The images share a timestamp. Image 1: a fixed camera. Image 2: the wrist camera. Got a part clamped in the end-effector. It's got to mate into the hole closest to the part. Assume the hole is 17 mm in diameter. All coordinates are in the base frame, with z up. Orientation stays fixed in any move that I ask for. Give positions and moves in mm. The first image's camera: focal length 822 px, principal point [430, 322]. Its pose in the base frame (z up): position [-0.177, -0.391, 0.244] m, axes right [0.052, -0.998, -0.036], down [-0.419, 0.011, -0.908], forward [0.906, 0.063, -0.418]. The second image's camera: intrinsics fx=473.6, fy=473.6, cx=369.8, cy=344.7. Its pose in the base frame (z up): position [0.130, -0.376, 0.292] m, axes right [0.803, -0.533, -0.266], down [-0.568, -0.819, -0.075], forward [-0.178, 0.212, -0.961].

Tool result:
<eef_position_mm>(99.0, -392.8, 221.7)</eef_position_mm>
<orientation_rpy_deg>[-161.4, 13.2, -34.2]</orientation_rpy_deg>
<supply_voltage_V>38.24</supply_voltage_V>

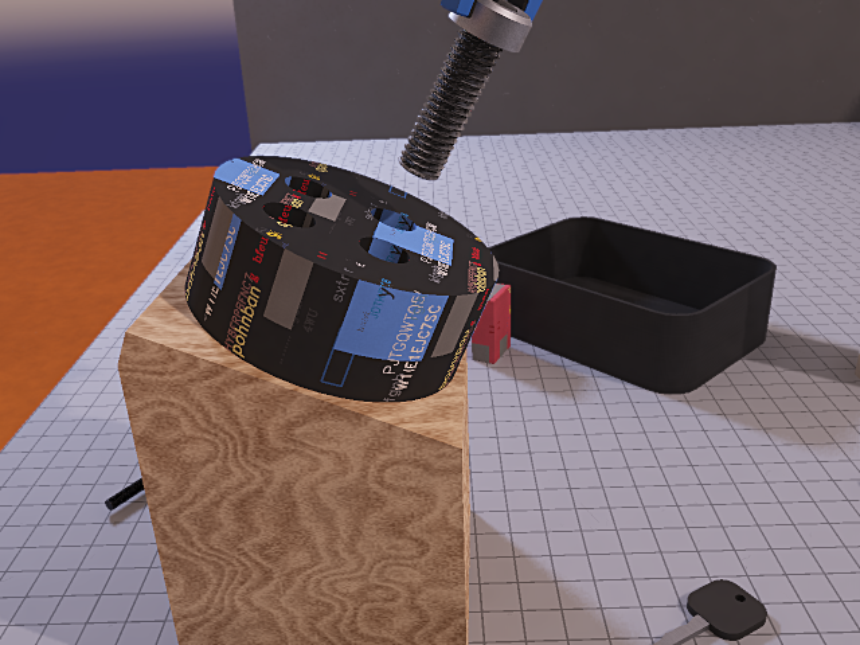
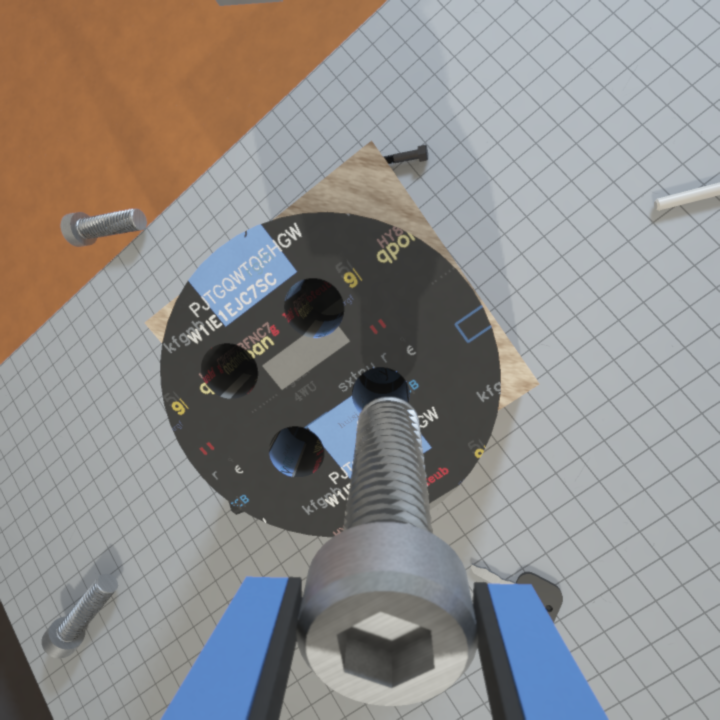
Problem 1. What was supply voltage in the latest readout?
38.24 V
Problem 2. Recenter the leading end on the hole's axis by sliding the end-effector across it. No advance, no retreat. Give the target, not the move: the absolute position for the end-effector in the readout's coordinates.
(97.4, -391.1, 222.4)
